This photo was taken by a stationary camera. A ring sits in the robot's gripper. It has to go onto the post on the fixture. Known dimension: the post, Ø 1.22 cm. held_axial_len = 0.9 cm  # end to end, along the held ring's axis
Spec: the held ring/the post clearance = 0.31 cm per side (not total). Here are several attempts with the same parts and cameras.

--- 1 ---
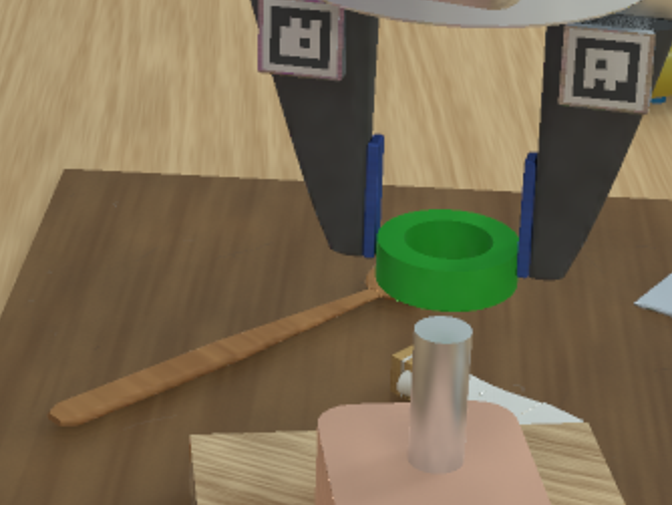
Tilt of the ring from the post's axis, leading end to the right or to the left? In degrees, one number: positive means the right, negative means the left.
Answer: 0.0

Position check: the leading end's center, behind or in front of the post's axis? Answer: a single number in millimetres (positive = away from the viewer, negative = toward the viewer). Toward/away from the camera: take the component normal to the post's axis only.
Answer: 0.0

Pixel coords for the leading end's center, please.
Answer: x=446, y=279

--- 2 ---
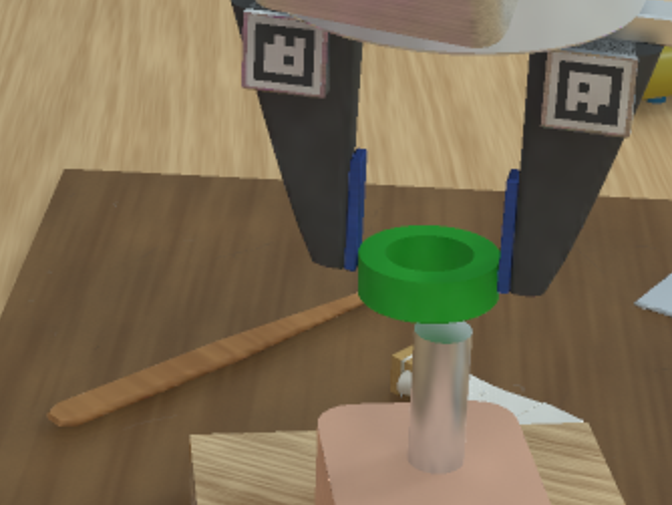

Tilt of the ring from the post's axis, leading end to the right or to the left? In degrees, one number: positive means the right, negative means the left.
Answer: 1.1

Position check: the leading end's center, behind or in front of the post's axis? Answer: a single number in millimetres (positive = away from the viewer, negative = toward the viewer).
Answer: 0.7

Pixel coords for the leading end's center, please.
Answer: x=428, y=293

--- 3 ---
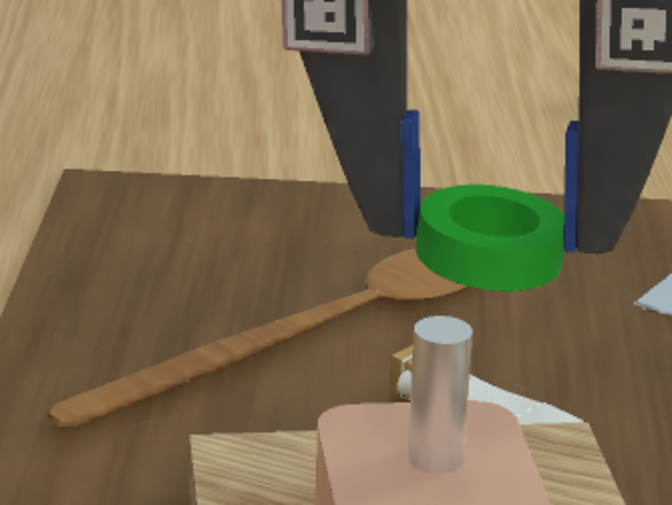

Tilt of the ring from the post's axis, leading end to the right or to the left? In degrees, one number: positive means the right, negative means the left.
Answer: -3.4

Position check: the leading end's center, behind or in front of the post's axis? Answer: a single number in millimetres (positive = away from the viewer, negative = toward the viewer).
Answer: -10.3

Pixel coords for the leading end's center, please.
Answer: x=488, y=257

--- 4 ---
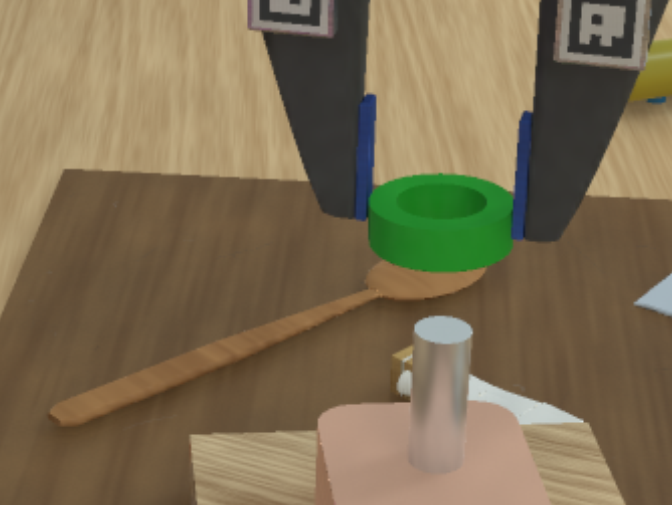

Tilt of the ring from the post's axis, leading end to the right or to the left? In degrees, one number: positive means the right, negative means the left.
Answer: 2.2

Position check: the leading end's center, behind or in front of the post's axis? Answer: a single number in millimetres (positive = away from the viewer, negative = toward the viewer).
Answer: -3.7

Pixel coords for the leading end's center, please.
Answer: x=440, y=242

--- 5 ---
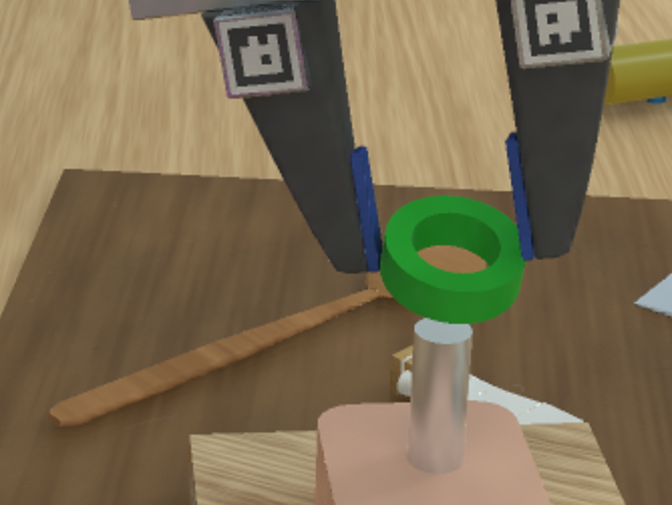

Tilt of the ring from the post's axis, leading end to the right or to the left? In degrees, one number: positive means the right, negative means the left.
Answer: -5.4

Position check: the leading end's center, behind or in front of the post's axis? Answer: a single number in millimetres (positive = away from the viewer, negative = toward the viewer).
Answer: 1.6

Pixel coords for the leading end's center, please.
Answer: x=450, y=275

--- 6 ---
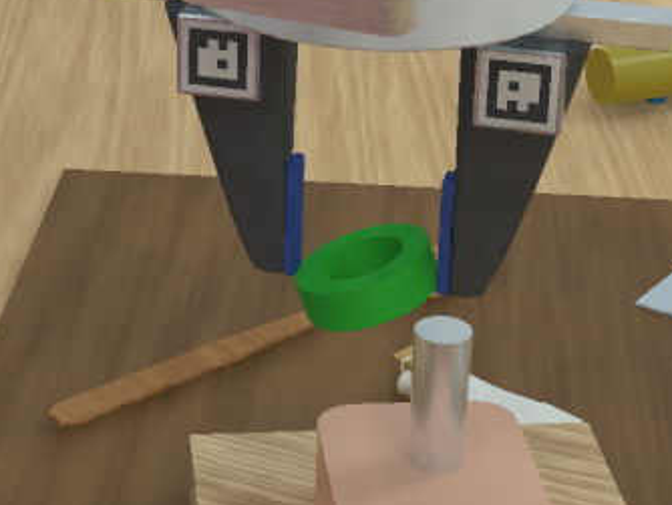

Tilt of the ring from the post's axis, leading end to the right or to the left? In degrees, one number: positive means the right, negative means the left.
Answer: 20.0

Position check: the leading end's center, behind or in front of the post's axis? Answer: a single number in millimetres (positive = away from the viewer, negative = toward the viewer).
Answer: 2.5

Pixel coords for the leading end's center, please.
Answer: x=374, y=295

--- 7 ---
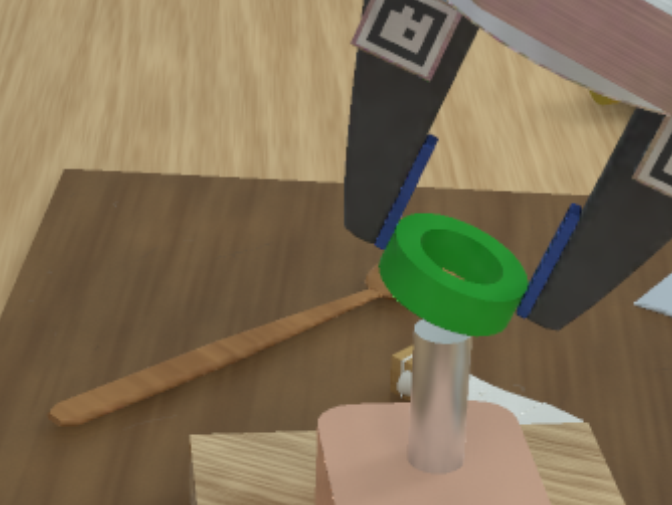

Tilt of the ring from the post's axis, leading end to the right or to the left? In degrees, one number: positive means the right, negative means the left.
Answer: -20.7

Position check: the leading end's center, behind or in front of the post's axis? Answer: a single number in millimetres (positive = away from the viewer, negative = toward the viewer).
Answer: -3.4

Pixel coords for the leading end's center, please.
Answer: x=443, y=291

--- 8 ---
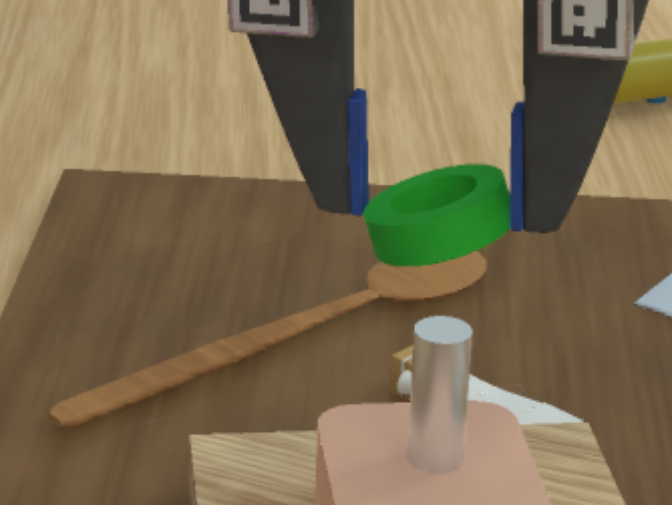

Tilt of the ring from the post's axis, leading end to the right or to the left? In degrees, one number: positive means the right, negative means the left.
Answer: 18.8

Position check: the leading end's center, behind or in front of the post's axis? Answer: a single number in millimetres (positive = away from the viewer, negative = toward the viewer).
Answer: -6.0

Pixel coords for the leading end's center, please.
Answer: x=445, y=235
